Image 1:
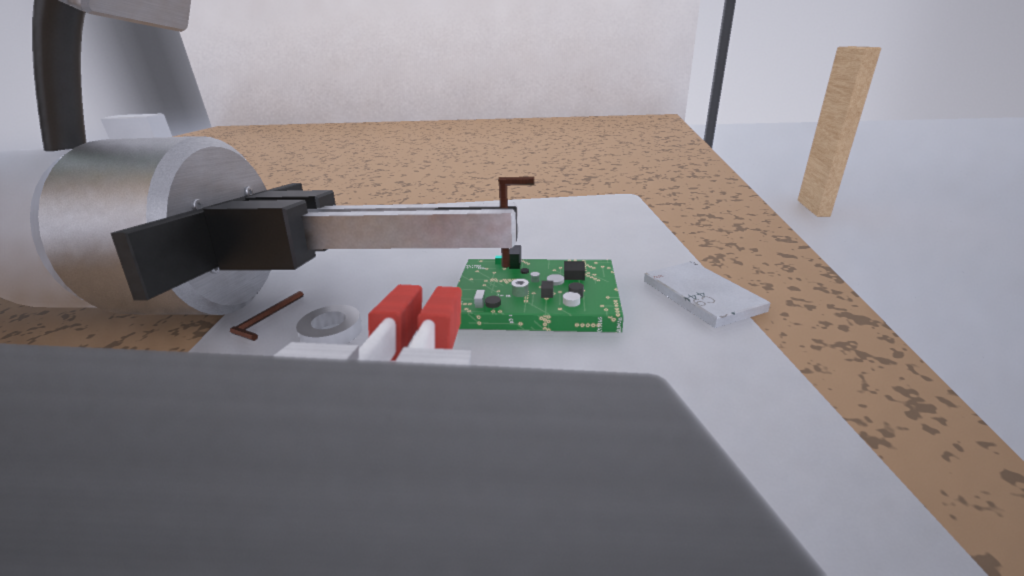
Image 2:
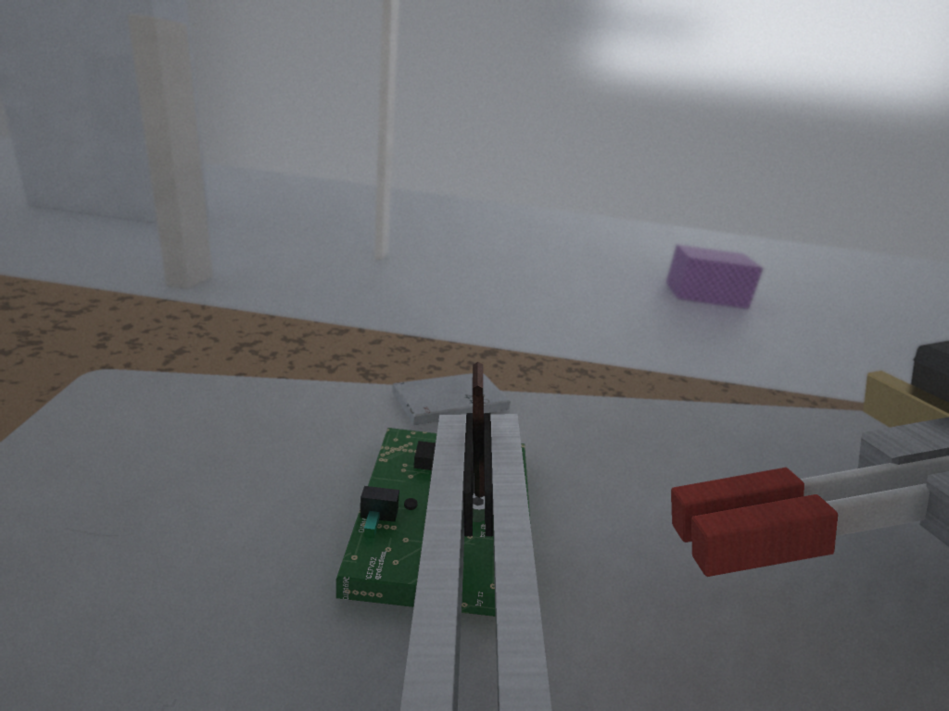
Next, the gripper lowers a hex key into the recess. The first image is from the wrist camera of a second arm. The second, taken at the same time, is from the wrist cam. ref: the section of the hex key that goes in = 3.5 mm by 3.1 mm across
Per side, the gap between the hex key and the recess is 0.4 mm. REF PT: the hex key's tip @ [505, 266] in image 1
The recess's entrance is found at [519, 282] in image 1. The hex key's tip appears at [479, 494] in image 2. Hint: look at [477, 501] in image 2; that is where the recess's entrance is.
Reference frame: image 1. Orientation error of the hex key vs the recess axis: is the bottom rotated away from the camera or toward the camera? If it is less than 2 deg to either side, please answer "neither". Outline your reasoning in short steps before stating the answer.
If it were straight, the hex key would be seen about 64° from end-on
It's seen about 72° from end-on
Its back end leans 72 - 64 = 8° away from the camera, so its bottom points toward the camera
Answer: toward
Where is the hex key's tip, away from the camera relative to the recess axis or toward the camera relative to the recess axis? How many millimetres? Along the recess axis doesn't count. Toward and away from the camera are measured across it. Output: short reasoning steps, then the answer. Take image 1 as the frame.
Image 1: bottom at [505, 266], recess at [519, 282]
Image 2: bottom at [479, 494], recess at [477, 501]
Let g be the gap along the axis, d the offset away from image 1's camera, and s the offset to the right in image 1
s ≈ -5.9 mm
In image 1 it looks 7.1 mm out along the axis: 0.89 g + 0.46 d + 0.01 s = 7.1
In image 2 it looks 0.4 mm across the axis (right is positive): -0.98 d - 0.18 s = 0.4
Solving: g = 7.7 mm, d = 0.7 mm
Answer: away, 0.7 mm
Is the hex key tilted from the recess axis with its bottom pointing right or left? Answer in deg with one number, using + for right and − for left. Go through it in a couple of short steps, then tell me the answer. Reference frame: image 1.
Bottom at [505, 266]
30 mm back along its center line: [503, 197]
If it were straight, that would be at [502, 200]
The difference has a component of 1.3 px right
At about 2.44 px/mm, that's 1.3 / 2.44 = 0.5 mm
Its back end leans asin(0.5 / 30) = 1° that way, so its bottom points left
Answer: -1
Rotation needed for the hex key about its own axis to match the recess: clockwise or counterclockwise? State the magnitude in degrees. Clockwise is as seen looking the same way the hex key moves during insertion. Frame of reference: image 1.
Hard to tell from this view: probably between 11 deg clockwise and 19 deg counterclockwise. I'd look again from closer, or from another side.
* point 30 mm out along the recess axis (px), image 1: [517, 218]
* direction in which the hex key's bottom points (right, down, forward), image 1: [0.03, 0.93, 0.36]
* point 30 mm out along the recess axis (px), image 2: [489, 421]
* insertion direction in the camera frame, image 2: [-0.11, 0.89, 0.43]
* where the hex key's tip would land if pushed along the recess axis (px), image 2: [476, 514]
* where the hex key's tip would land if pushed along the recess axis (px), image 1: [506, 282]
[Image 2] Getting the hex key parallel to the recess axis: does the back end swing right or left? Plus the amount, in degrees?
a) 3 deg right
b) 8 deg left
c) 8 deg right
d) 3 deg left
c
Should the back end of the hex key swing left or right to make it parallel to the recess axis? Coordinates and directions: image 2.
right
